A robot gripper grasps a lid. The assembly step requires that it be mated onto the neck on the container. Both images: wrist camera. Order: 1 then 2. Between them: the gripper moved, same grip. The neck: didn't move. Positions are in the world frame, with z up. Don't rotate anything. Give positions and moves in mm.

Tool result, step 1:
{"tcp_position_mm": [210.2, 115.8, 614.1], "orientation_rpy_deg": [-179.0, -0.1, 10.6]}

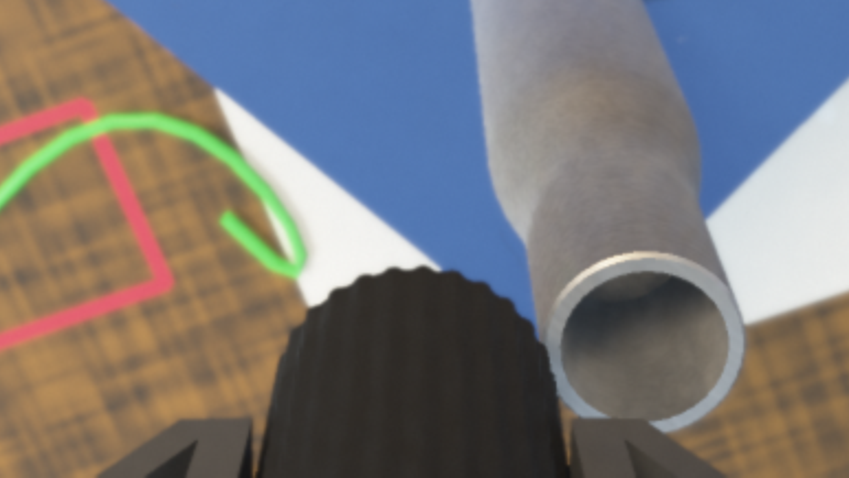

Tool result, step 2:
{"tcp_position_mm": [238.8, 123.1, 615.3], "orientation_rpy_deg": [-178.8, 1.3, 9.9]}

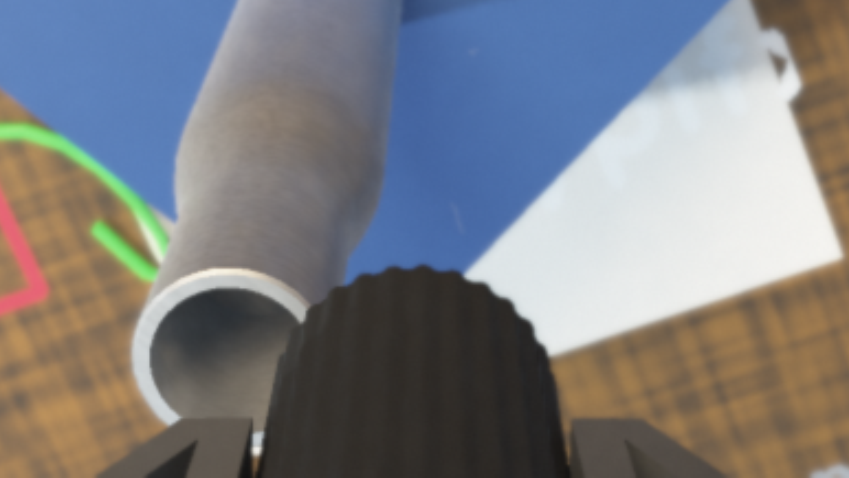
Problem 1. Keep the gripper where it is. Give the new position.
[238.8, 123.1, 615.3]
